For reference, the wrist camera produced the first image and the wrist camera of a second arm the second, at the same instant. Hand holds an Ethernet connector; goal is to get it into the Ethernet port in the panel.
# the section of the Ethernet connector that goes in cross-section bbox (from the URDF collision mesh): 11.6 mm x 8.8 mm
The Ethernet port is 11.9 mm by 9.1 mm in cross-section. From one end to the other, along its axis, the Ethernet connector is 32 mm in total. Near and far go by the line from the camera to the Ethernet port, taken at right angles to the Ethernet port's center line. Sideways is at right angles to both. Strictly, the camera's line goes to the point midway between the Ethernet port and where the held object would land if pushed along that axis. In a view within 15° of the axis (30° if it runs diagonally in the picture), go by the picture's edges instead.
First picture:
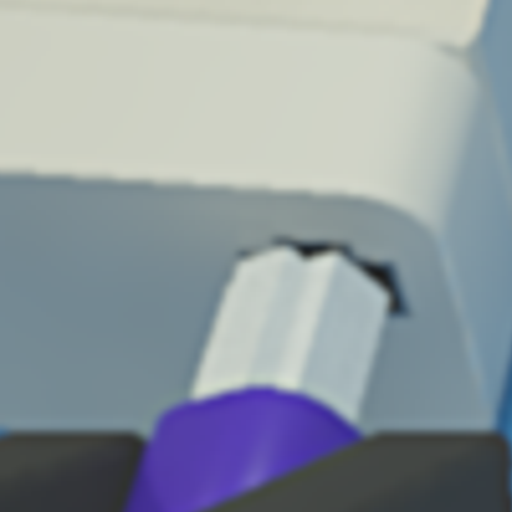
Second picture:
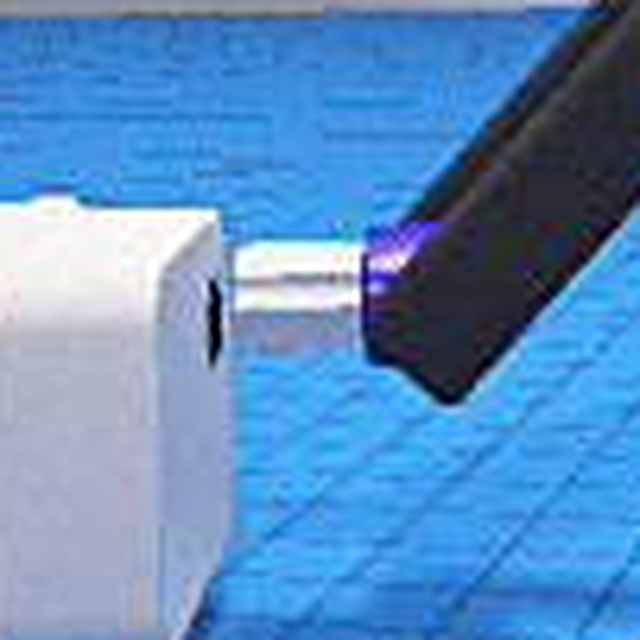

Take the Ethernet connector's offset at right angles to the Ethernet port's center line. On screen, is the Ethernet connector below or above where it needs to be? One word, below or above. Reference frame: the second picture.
above

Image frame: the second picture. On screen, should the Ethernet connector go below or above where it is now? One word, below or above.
below
